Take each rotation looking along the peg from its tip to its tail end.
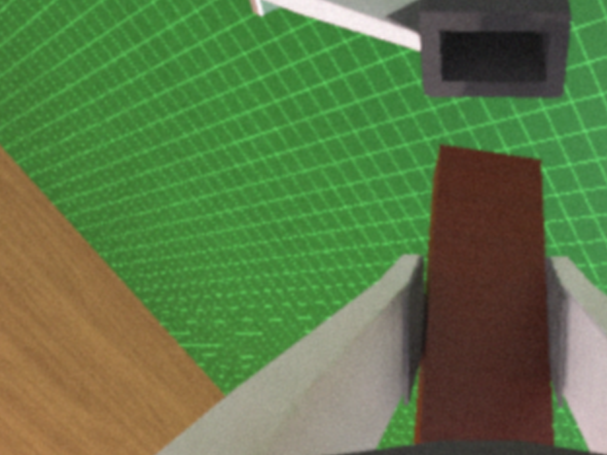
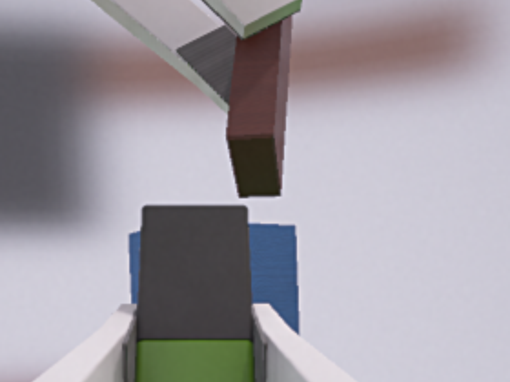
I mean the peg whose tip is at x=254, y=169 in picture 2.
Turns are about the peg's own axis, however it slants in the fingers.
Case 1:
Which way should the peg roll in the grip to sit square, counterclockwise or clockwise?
clockwise
